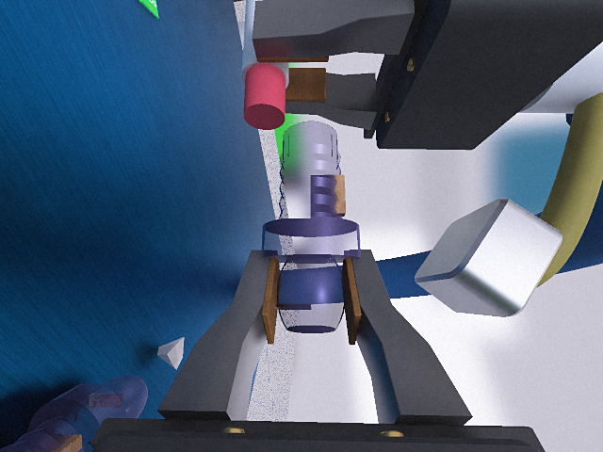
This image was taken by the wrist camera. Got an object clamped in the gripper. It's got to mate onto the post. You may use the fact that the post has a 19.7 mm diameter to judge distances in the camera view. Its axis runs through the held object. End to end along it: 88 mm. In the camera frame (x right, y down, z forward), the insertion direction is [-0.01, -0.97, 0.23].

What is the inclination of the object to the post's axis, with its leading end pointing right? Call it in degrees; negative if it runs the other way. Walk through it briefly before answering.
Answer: Leading end at x=310, y=137
50 mm back along its center line: x=310, y=238
If it were straight, that would be at x=311, y=238
The difference has a component of 0.8 px left
At about 2.25 px/mm, that's 0.8 / 2.25 = 0.4 mm
Its rear end leans asin(0.4 / 50) = 0° that way
Final answer: 0

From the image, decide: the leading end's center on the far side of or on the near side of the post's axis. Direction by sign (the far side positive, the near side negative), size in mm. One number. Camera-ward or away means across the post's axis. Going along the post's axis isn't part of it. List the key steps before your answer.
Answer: Leading end at x=310, y=137, post at x=264, y=117
Gap along the axis ≈ 7.7 mm
Pushed straight on, it lands at x=309, y=123
Its miss has a component of 4.2 px to the far side
Scale that way ≈ 1.28 px/mm
Offset = 4.2 / 1.28 = 3.3 mm
Final answer: 3.3
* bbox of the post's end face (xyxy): [243, 103, 285, 129]
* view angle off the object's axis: 58 deg
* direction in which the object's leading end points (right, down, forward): [0.00, -0.98, 0.22]
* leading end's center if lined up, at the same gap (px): x=264, y=132
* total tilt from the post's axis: 0 deg
